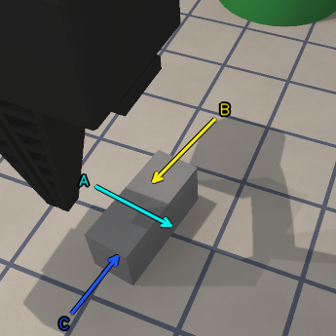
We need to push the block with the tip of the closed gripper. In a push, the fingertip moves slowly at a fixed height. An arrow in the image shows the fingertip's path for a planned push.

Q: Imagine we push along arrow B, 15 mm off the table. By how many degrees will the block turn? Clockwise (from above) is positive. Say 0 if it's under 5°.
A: -9
